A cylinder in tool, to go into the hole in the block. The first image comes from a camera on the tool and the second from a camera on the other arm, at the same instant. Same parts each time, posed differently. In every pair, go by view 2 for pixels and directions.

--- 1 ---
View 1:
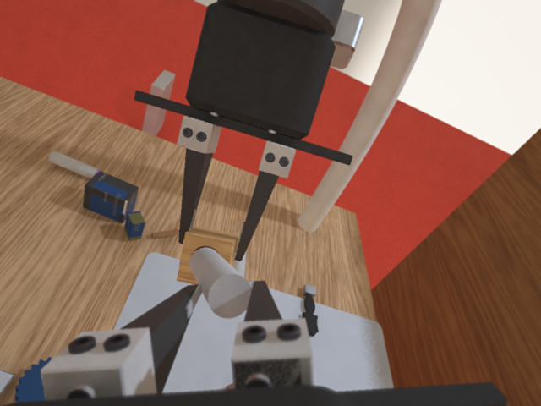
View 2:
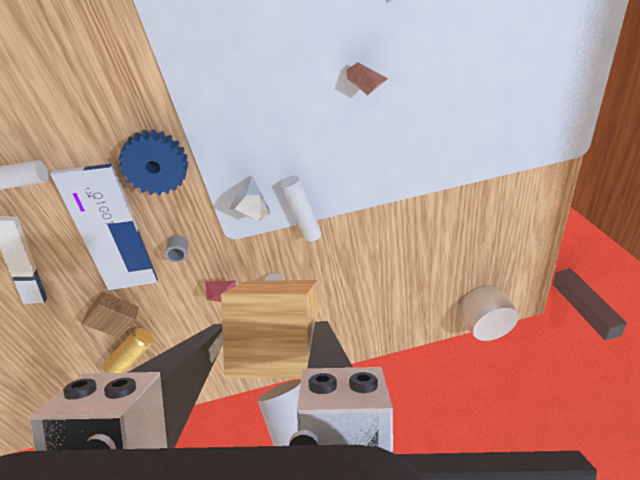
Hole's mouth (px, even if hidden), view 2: x=275, y=363
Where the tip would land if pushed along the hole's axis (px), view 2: x=279, y=365

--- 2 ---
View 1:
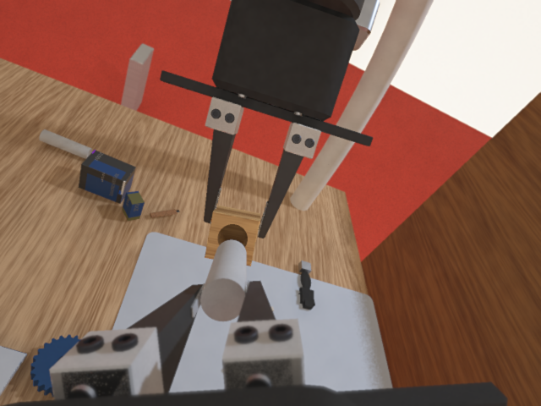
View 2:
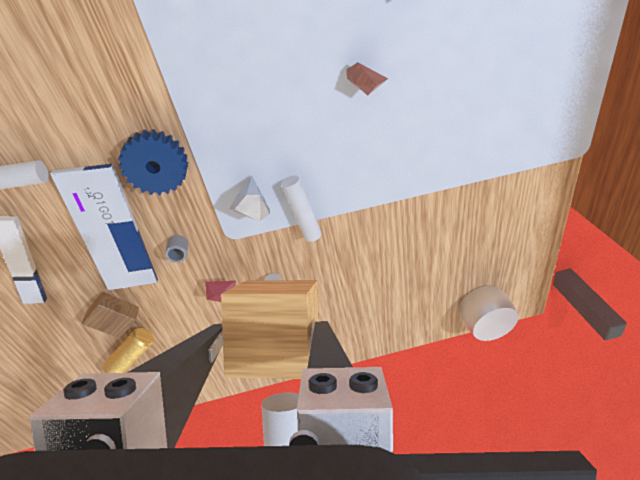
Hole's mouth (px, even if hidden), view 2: x=275, y=363
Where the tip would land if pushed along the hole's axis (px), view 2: x=282, y=359
